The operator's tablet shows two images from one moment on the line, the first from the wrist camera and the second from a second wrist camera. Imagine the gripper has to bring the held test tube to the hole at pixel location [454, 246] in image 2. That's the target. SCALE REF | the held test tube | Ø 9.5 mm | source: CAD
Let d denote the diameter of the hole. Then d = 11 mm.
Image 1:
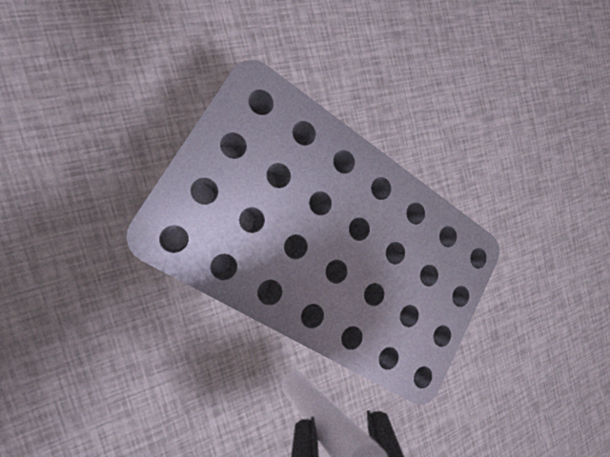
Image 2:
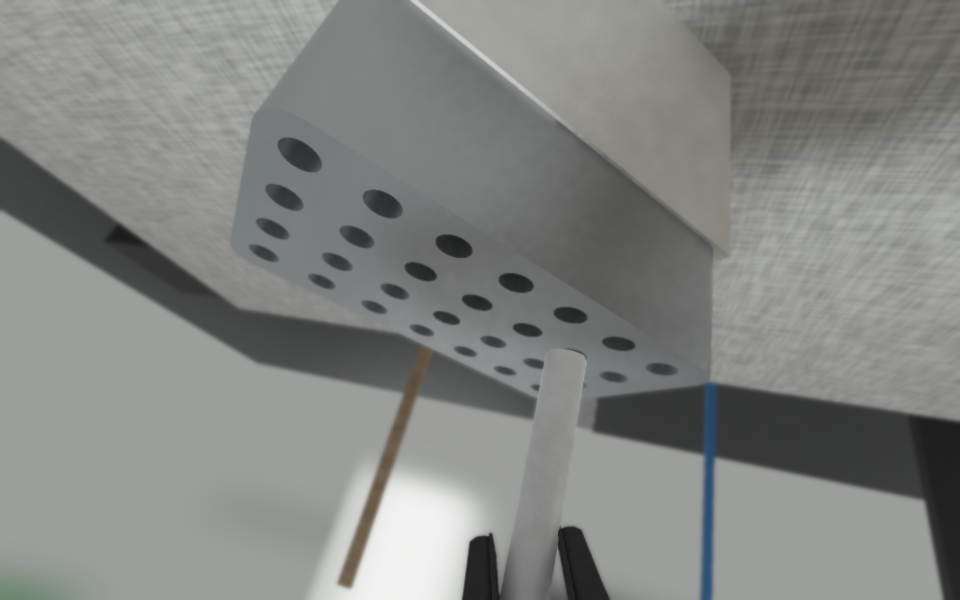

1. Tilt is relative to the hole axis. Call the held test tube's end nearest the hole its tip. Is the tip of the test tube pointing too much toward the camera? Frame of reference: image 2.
Yes
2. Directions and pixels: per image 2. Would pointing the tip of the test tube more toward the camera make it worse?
Yes
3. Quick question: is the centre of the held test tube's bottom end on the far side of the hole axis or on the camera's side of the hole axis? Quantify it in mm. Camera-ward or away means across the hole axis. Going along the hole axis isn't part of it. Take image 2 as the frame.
7.0 mm to the camera's side
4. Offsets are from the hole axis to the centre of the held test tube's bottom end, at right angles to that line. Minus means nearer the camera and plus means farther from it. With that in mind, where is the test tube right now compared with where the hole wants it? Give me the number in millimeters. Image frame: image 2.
-7.0 mm
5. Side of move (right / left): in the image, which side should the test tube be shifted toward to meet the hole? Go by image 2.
Left
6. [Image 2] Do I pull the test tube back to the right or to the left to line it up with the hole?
left
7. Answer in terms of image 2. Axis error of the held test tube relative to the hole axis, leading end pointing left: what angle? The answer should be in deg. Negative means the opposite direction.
+2
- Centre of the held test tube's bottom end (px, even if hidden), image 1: (294, 383)
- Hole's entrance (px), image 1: (352, 338)
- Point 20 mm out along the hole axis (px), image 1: (373, 352)
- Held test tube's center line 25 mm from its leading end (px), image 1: (316, 409)
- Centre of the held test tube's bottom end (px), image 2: (566, 354)
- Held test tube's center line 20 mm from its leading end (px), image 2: (551, 440)
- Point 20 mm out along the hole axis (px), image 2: (432, 307)
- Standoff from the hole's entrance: 25.7 mm
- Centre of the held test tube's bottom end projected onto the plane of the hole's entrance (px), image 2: (583, 266)
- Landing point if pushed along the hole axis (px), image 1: (276, 359)
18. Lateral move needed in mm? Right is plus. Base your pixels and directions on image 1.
35.5 mm
